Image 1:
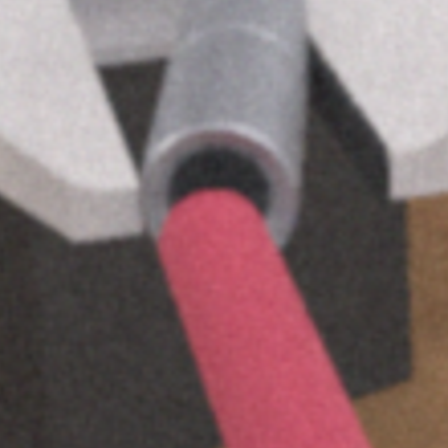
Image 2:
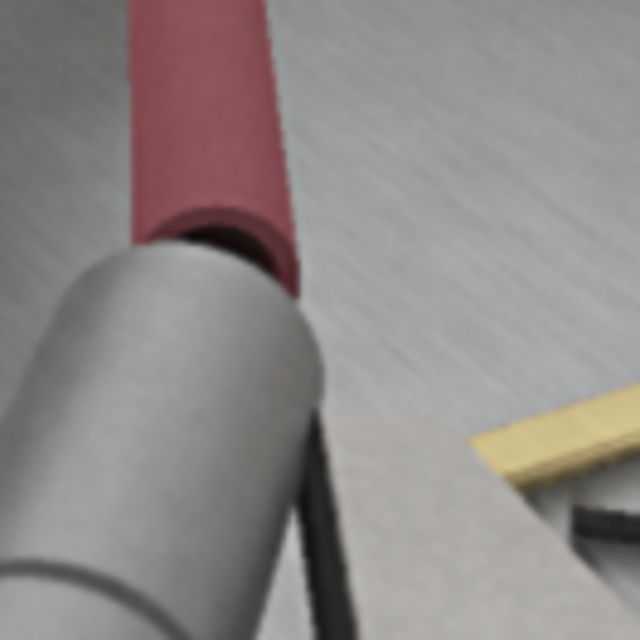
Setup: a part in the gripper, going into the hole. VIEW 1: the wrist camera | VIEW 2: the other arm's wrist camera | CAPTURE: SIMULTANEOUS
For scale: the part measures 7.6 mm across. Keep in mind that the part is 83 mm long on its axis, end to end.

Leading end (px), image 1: (212, 241)
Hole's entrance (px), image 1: (218, 200)
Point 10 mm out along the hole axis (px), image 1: (210, 251)
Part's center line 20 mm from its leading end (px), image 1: (259, 354)
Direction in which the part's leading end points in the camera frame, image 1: [-0.20, -0.37, 0.90]
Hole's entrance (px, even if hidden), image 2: (184, 366)
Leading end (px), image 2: (215, 282)
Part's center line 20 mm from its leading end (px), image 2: (204, 104)
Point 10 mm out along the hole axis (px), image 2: (225, 261)
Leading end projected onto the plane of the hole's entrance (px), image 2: (183, 367)
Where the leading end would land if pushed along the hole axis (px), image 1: (219, 201)
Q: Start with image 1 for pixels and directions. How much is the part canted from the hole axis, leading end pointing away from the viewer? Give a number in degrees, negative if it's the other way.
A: 2
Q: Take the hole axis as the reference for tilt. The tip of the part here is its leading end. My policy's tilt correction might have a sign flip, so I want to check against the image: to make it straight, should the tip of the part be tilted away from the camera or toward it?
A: The tip should be tilted toward the camera.
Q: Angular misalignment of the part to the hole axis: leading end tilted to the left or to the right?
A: Left
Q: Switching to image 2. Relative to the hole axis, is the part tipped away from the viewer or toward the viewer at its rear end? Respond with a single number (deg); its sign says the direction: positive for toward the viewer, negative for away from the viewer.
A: -4
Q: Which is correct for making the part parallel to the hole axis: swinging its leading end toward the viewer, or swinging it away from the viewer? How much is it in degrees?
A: Away, 4°
